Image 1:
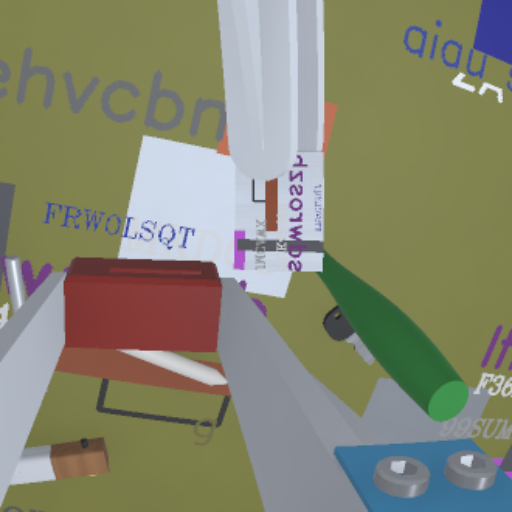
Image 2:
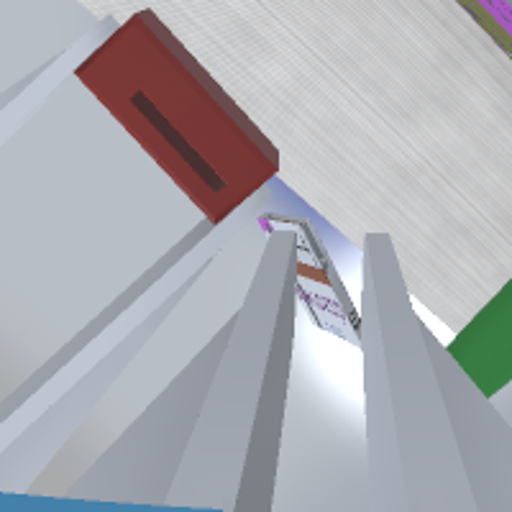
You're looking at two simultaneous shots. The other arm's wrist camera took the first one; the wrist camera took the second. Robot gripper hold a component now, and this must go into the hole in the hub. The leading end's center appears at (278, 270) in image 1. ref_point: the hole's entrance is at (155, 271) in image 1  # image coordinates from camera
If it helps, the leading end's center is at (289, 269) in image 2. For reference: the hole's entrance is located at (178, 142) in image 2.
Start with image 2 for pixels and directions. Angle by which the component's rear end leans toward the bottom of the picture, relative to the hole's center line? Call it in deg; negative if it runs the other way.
-13
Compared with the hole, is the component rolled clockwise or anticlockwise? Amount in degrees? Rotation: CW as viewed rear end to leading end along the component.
15 deg clockwise
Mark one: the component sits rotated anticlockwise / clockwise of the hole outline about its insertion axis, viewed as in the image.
clockwise
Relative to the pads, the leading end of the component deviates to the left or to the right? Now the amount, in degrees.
17 deg left
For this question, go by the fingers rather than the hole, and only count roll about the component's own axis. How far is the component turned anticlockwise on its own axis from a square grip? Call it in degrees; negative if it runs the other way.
29
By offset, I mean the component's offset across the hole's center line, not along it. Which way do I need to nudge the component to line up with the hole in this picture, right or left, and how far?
Left, 21 mm
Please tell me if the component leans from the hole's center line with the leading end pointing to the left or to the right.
left
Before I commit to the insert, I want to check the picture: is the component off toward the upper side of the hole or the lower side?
It's off toward the lower side in the picture.
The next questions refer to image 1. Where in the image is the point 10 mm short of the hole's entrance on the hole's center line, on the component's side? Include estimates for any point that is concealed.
(157, 235)
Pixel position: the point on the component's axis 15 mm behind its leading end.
(279, 214)
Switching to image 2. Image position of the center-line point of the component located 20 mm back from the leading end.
(317, 278)
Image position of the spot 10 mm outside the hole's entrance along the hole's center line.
(172, 152)
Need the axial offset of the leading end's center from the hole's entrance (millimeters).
1
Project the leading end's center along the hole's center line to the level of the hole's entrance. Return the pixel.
(289, 266)
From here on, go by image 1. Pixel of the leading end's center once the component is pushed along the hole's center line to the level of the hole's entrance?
(277, 275)
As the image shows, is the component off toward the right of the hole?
Yes
